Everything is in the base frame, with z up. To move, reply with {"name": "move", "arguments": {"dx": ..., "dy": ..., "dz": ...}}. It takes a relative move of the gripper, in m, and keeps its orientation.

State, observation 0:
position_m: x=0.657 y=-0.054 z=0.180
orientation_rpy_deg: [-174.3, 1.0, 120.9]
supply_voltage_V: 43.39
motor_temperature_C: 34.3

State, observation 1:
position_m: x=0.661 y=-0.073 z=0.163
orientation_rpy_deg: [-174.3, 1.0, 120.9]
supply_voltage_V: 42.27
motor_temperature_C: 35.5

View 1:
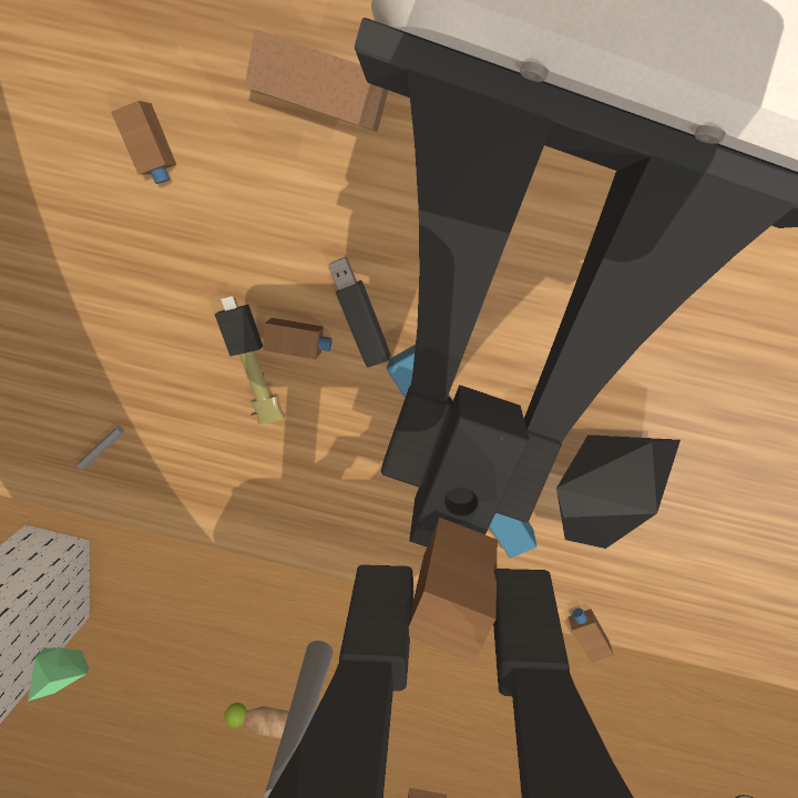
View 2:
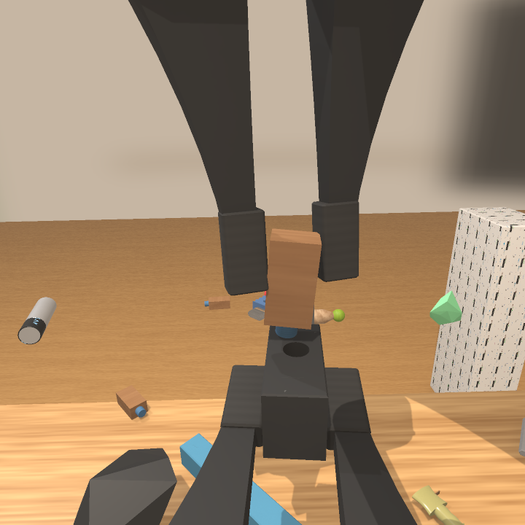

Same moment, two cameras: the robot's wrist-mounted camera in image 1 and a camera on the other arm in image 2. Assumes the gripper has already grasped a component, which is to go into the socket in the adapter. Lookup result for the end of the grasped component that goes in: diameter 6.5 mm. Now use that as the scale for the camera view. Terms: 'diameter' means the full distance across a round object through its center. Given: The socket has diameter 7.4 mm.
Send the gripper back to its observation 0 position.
{"name": "move", "arguments": {"dx": -0.004, "dy": 0.019, "dz": 0.017}}
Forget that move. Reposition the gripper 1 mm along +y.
{"name": "move", "arguments": {"dx": 0.000, "dy": 0.001, "dz": 0.000}}
